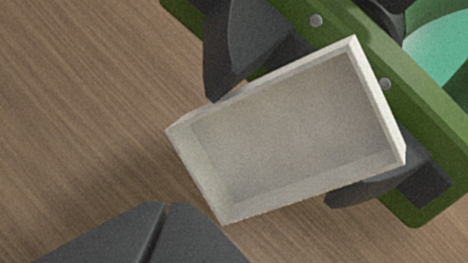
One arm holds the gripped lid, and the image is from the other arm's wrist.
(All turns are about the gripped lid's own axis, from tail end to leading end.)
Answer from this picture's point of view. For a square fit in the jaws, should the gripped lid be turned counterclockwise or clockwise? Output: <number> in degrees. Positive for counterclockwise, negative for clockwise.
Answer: +22

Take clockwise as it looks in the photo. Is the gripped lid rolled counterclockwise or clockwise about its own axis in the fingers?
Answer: Clockwise

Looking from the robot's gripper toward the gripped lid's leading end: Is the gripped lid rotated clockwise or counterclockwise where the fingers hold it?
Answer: Counterclockwise

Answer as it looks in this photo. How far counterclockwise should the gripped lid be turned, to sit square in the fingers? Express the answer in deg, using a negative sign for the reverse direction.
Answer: +22
